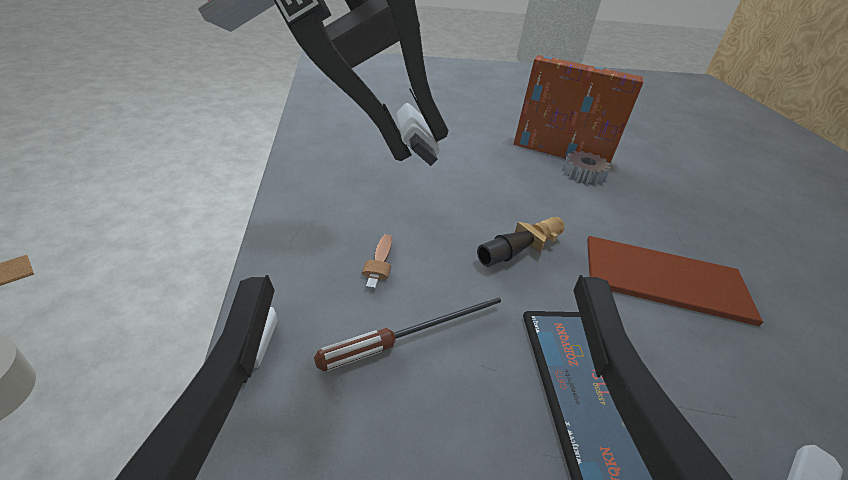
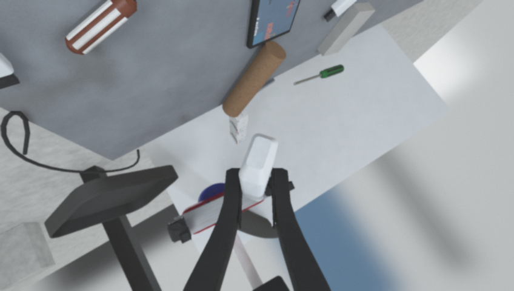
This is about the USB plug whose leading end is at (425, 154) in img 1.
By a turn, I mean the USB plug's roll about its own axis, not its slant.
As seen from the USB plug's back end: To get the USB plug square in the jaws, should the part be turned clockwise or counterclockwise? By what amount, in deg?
19 degrees counterclockwise
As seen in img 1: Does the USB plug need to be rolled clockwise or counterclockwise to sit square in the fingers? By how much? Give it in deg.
19 degrees clockwise
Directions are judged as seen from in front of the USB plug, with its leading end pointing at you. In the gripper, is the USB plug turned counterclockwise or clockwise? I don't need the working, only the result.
Counterclockwise
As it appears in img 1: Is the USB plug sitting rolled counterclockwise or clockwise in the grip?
Counterclockwise
